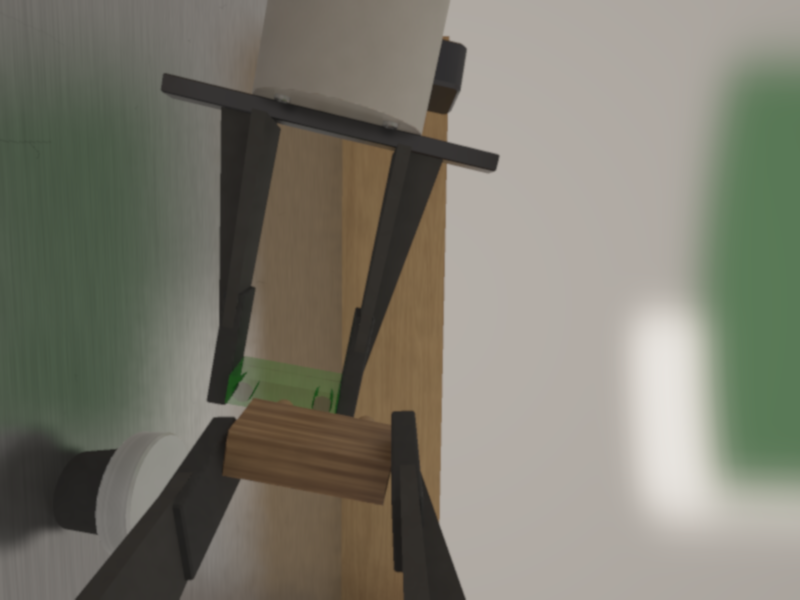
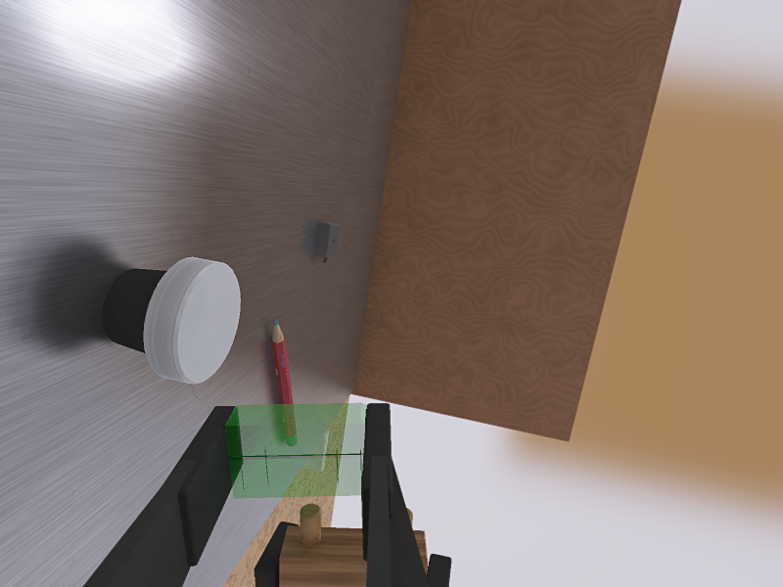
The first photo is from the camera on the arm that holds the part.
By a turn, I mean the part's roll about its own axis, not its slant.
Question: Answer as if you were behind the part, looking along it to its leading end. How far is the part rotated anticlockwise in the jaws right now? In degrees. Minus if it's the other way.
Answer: -14
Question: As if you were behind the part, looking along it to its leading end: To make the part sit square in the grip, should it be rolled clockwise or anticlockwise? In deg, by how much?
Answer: Anticlockwise, 14°
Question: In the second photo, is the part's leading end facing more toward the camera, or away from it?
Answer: Toward
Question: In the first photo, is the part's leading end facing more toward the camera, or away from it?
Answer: Away
